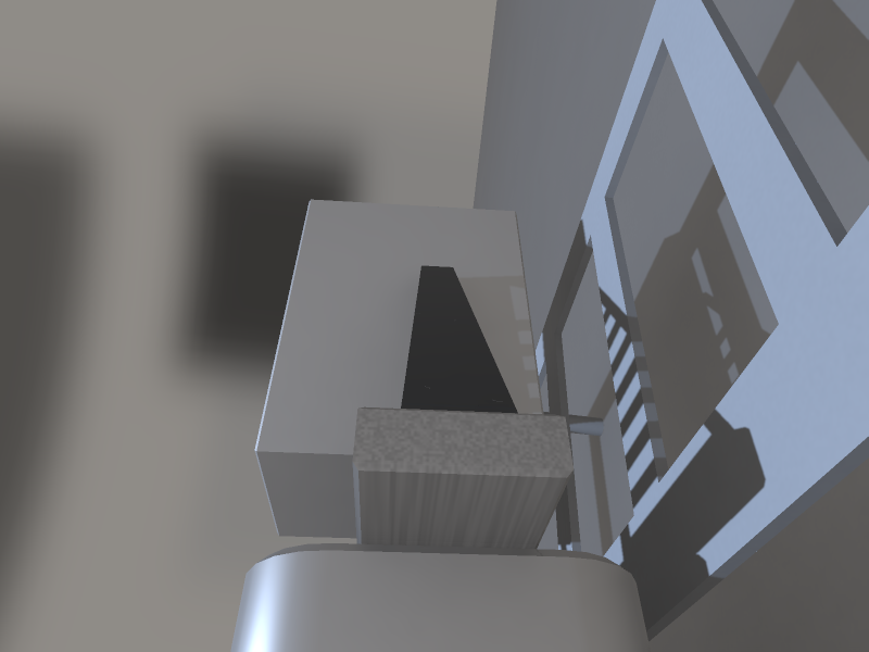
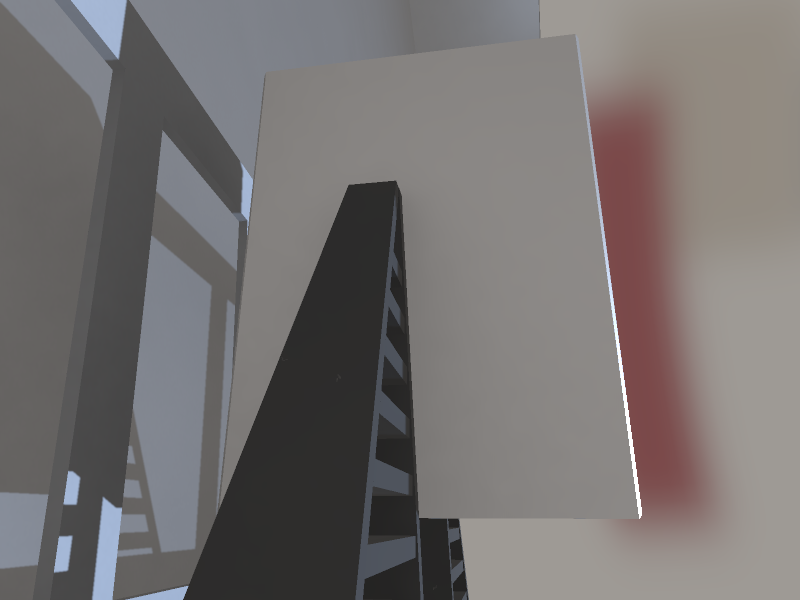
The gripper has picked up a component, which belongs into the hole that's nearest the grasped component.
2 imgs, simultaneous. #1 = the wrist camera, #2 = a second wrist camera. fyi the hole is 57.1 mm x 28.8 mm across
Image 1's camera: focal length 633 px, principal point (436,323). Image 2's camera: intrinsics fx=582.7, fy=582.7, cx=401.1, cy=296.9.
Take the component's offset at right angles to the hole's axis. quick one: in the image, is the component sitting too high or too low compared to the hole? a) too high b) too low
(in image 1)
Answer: a

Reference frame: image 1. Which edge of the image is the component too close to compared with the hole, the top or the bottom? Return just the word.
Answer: top

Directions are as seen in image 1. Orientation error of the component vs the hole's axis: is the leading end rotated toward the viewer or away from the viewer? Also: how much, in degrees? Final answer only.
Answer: 1 degree away

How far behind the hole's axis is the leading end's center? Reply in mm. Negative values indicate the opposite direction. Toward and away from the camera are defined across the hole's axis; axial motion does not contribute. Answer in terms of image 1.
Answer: 4

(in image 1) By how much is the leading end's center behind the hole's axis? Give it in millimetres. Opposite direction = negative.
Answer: 4
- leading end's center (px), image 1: (517,365)
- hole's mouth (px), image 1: (583,400)
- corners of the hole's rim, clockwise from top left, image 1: (590,234), (634,515), (575,592), (554,333)
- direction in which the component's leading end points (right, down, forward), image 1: [1.00, 0.05, 0.05]
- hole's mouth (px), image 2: (199,354)
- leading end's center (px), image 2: (284,302)
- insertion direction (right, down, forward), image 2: [-0.99, 0.11, 0.11]
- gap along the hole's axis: 12 mm
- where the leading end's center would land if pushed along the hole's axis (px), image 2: (202,311)
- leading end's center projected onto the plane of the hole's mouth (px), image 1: (580,372)

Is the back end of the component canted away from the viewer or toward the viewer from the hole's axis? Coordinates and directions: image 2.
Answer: toward

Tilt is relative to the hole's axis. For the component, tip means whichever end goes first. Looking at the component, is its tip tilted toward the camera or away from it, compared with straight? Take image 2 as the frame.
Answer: away
